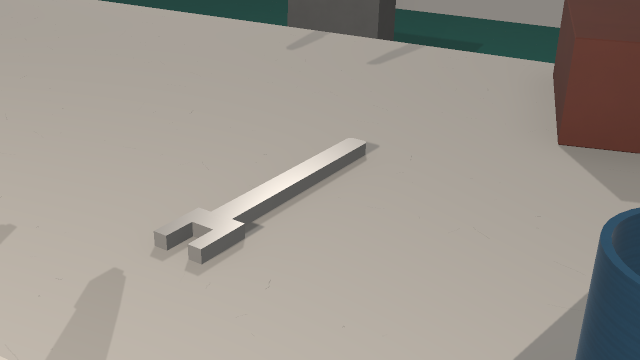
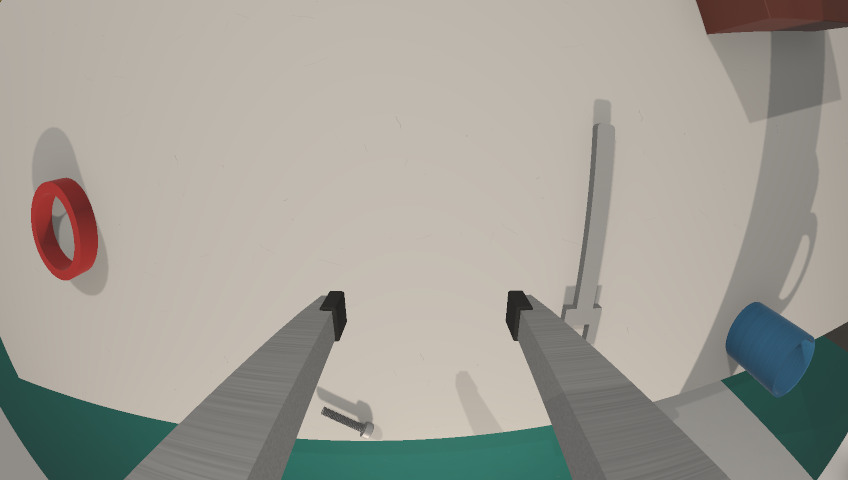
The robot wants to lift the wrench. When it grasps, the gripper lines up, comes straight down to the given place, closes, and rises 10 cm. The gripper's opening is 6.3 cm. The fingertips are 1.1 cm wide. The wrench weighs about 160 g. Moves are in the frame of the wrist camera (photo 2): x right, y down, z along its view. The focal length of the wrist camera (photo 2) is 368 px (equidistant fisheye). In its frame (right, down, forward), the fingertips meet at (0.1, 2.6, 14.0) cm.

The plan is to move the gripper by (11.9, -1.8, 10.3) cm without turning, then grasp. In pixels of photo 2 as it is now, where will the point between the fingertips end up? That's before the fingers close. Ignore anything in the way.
(592, 252)

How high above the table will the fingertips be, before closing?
0.5 cm

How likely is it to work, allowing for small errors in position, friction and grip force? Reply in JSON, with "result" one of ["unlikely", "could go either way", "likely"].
{"result": "likely"}
